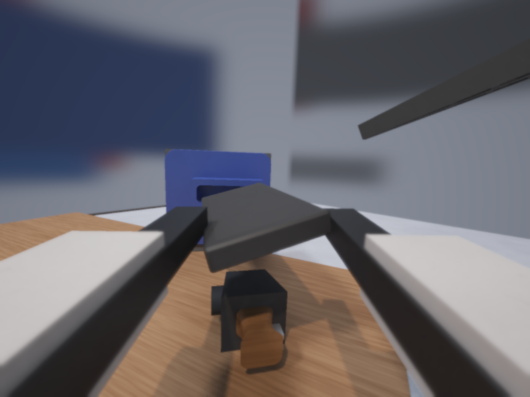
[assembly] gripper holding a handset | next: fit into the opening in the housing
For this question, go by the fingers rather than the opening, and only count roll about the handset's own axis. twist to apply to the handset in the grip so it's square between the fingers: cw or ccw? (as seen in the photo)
cw
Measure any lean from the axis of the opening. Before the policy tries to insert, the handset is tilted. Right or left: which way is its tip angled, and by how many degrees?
Left, 8 degrees
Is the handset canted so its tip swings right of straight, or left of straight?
Left
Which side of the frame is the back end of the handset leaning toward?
Right
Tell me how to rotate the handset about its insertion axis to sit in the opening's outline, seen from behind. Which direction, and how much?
Clockwise, 15 degrees
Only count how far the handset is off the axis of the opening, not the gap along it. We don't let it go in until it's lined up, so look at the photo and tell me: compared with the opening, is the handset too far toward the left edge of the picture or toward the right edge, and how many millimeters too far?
Toward the right edge, 4.8 mm
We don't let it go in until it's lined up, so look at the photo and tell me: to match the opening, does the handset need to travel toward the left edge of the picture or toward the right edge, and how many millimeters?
Toward the left edge, 4.8 mm
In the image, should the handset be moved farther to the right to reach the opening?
No
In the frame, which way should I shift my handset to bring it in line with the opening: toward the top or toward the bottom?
bottom
